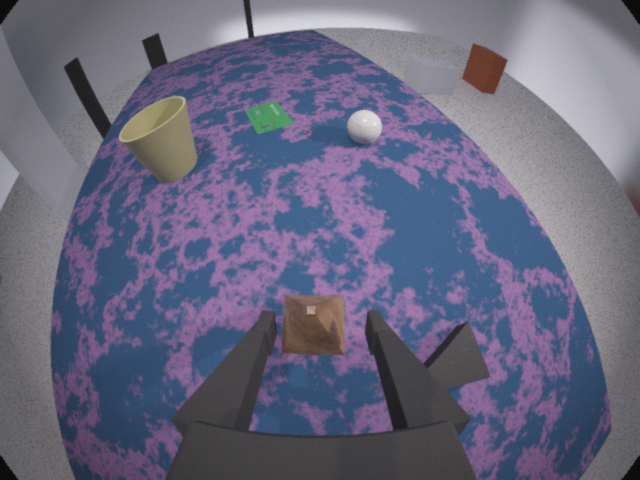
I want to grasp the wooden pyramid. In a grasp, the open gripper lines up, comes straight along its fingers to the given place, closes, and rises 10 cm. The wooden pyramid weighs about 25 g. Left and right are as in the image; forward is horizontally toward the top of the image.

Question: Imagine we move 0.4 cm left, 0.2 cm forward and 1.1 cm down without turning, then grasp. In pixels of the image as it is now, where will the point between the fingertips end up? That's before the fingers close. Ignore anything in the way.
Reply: (315, 324)

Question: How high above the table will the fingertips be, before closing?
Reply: 1.8 cm

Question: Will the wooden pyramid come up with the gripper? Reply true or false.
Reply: true

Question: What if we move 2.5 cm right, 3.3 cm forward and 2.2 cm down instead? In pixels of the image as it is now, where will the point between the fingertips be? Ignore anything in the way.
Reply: (352, 287)

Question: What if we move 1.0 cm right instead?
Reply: (336, 323)
